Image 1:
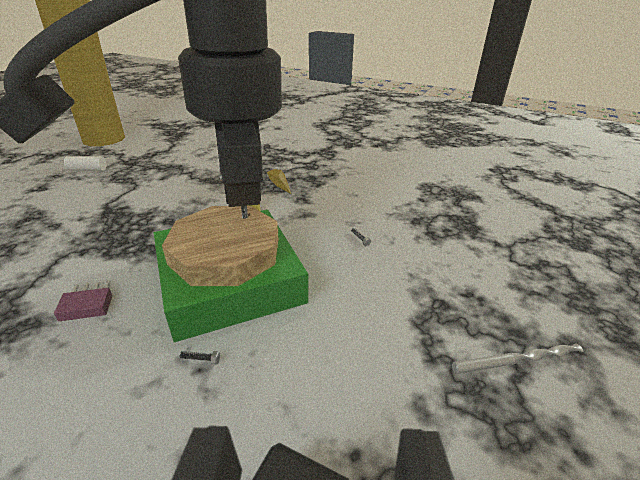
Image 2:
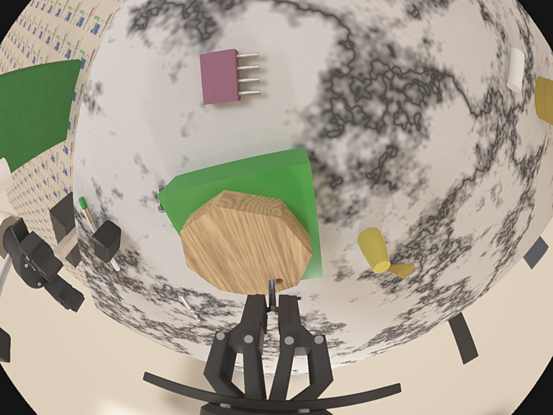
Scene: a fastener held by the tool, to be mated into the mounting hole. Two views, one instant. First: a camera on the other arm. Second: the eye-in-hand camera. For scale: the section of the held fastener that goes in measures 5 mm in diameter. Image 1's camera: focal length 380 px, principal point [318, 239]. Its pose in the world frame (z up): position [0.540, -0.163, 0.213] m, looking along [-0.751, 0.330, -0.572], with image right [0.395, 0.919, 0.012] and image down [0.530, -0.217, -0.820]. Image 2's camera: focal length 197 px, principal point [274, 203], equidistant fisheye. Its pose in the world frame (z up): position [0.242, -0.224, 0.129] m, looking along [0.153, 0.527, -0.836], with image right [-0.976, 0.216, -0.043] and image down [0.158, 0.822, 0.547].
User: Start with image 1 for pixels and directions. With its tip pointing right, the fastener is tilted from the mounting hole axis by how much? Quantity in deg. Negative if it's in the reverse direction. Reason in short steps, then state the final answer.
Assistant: Tip at [245, 217]
10 mm back along its center line: [244, 206]
If it were straight, that would be at [243, 206]
The difference has a component of 0.2 px right
At about 1.26 px/mm, that's 0.2 / 1.26 = 0.2 mm
Its back end leans asin(0.2 / 10) = 1° that way, so its tip points left
Final answer: -1

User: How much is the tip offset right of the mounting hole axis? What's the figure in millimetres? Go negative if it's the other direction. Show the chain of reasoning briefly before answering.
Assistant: Tip at [245, 217], mounting hole at [246, 214]
Gap along the axis ≈ 0.3 mm
Pushed straight in, it lands at [245, 217]
Its miss has a component of 1.3 px left
Scale that way ≈ 1.23 px/mm
Offset = 1.3 / 1.23 = 1.1 mm
Final answer: -1.1

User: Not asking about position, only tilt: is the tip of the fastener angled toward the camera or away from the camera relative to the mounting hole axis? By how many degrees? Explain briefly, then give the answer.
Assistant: If it were straight, the fastener would be seen about 59° from end-on
It's seen about 63° from end-on
Its back end leans 63 - 59 = 4° away from the camera, so its tip points toward the camera
Final answer: toward, 4°

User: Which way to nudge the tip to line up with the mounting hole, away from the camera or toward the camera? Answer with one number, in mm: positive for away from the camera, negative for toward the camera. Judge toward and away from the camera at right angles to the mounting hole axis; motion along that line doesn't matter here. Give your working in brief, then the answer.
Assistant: Image 1: tip at [245, 217], mounting hole at [246, 214]
Image 2: tip at [271, 280], mounting hole at [279, 281]
Let g be the gap along the axis, d the offset away from image 1's camera, and s the offset to the right in image 1
s ≈ -1.1 mm
In image 1 it looks -2.3 mm out along the axis: 0.86 g + 0.51 d = -2.3
In image 2 it looks -5.0 mm across the axis (right is positive): 1.0 d + 0.03 s = -5.0
Solving: g = 0.3 mm, d = -5.0 mm
Final answer: 5.0
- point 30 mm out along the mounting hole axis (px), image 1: [242, 181]
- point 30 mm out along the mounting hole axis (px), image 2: [277, 320]
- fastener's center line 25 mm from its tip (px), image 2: [272, 312]
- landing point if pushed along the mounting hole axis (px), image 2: [271, 280]
